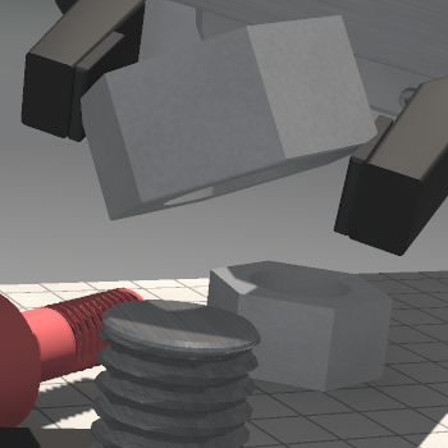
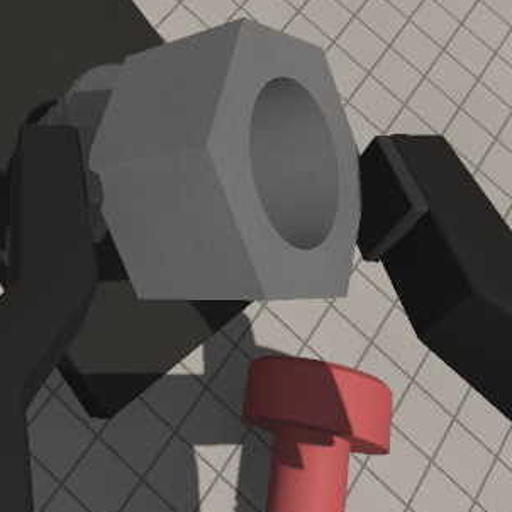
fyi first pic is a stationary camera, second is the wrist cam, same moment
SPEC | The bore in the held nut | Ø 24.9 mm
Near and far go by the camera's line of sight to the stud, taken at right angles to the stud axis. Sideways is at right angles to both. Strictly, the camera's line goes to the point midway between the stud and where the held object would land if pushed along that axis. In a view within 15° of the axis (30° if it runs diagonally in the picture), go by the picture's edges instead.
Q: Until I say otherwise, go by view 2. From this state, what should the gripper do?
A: Swing the held nut's tail end 21 deg toward the top of the picture and 16 deg toward the viewer, pivoting on its leading end. Move the held nut 15.1 mm toward the top of the picture and 13.2 mm away from the viewer. Then push it straight on.

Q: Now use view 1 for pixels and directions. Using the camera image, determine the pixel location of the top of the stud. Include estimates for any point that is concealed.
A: (180, 320)

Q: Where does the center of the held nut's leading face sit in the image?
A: (240, 183)

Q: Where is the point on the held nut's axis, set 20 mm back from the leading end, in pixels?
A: (205, 62)

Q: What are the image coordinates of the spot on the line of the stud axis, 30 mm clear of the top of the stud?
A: (201, 121)

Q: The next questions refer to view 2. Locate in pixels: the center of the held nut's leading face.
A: (173, 180)

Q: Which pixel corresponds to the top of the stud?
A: (123, 113)

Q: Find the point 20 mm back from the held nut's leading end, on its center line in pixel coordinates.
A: (294, 162)

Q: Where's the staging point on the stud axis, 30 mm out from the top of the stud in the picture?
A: (208, 39)

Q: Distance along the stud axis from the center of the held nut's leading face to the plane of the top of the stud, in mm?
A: 18.1 mm

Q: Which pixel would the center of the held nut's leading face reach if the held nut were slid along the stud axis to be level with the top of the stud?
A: (124, 209)

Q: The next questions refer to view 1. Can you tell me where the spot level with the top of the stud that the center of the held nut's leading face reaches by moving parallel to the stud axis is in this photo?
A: (228, 293)

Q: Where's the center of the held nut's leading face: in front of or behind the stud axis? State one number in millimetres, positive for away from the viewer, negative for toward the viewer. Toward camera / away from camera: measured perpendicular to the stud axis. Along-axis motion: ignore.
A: 18.9

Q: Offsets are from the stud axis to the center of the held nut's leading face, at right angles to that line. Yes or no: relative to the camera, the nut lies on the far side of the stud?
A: Yes
